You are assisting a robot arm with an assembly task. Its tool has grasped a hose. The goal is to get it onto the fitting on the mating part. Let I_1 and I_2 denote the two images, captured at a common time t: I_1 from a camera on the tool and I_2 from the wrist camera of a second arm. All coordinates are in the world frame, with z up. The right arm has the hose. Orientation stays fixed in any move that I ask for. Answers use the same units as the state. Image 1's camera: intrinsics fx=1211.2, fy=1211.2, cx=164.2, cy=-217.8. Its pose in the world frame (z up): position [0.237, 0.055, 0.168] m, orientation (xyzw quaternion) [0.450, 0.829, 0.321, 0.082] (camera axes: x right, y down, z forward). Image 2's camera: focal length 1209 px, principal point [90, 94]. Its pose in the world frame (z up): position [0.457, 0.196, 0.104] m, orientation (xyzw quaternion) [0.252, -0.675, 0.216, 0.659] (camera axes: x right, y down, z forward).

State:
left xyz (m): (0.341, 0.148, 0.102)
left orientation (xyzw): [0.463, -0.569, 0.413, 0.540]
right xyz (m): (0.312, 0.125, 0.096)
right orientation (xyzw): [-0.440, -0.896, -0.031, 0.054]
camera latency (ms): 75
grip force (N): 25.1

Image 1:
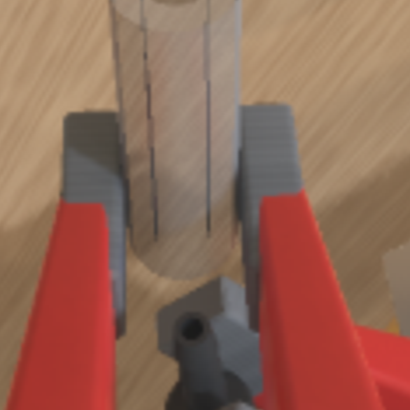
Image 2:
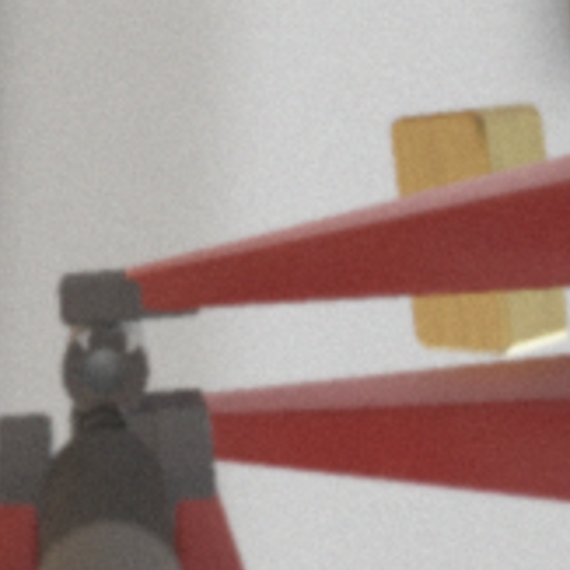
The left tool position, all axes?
(0.341, 0.148, 0.102)
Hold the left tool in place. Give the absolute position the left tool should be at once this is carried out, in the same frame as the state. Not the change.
(0.341, 0.148, 0.102)
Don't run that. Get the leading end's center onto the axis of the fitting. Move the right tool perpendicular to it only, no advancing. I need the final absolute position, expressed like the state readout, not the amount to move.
(0.313, 0.124, 0.095)
